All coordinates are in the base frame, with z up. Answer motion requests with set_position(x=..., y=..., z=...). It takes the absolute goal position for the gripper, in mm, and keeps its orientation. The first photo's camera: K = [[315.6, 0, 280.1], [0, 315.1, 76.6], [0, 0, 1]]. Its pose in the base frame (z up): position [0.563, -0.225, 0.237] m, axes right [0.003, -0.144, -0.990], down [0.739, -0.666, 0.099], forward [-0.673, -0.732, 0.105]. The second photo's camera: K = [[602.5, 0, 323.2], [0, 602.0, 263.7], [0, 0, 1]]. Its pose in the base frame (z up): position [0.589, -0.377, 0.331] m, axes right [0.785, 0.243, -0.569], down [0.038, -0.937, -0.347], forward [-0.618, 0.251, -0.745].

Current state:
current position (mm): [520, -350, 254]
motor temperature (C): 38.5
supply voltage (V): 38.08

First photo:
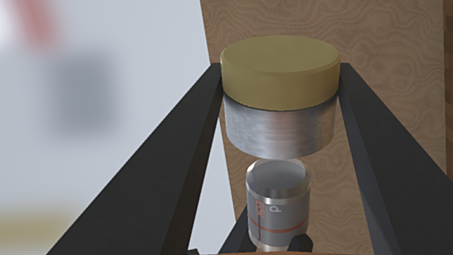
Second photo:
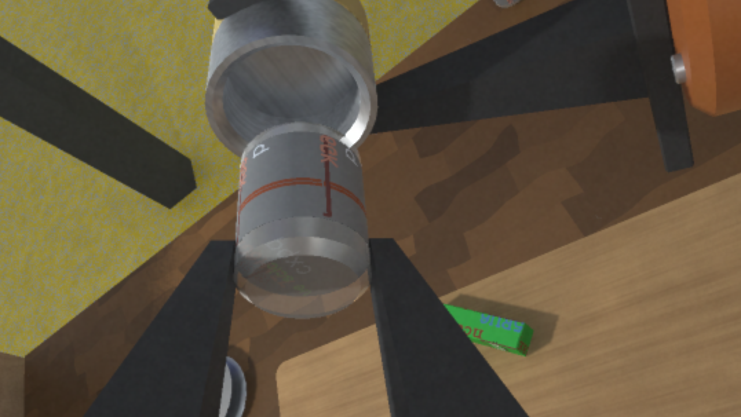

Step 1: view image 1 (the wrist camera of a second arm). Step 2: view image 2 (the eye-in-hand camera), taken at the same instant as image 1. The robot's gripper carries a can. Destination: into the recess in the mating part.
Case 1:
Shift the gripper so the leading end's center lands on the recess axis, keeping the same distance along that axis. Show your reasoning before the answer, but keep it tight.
Now at [520, -350, 254]
Move by [-2, -1, -1]
x: 520 - 2 = 518
y: -350 - 1 = -351
z: 254 - 1 = 253
Answer: set_position(x=518, y=-351, z=253)
